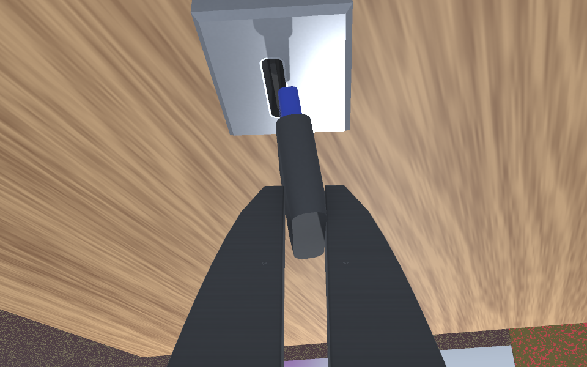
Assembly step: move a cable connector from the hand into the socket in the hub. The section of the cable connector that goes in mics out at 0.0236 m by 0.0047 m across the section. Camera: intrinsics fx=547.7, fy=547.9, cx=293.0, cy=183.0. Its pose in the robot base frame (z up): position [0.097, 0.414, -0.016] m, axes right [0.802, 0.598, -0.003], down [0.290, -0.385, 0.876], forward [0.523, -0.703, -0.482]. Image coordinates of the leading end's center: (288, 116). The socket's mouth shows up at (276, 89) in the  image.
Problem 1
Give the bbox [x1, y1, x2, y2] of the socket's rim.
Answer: [262, 58, 289, 116]

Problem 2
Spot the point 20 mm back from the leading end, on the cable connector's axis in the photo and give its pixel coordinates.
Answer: (300, 183)

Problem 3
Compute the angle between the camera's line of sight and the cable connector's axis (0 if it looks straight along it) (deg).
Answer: 53.4

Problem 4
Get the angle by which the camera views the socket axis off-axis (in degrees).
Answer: 51.5

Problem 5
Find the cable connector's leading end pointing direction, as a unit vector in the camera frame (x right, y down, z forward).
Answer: [-0.14, -0.86, 0.49]

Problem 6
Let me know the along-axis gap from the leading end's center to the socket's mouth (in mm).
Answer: 8.6

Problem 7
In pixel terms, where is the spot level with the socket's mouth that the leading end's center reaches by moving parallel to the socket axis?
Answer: (289, 89)

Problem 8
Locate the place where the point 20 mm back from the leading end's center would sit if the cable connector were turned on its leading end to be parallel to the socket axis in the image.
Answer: (288, 184)

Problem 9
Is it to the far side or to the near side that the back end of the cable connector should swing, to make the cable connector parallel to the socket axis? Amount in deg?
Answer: 1.3° to the far side

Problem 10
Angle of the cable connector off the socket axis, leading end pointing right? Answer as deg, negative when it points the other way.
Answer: -8.0

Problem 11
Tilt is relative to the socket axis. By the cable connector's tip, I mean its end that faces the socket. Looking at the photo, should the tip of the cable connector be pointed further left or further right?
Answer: It should be pointed further right.

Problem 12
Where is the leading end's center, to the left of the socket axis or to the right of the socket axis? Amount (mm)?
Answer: 3.3 mm right

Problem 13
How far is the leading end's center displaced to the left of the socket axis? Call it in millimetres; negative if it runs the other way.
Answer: -3.3

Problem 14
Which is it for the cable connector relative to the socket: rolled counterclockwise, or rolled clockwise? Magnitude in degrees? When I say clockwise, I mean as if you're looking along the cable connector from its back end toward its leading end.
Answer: 3.3° clockwise

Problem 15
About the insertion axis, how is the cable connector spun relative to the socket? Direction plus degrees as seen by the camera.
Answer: CW 3.3°

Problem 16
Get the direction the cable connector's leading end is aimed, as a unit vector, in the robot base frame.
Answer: [-0.10, -0.10, -0.99]

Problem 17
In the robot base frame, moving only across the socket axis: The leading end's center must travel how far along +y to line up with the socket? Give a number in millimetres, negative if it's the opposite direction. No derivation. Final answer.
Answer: -2.1

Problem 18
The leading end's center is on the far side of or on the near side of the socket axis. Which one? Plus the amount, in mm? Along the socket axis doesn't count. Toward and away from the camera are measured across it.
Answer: 0.2 mm to the near side

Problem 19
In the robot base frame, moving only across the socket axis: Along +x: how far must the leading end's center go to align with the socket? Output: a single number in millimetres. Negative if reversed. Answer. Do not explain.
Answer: -2.6

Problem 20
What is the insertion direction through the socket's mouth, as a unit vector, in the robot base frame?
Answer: [0.00, 0.00, -1.00]
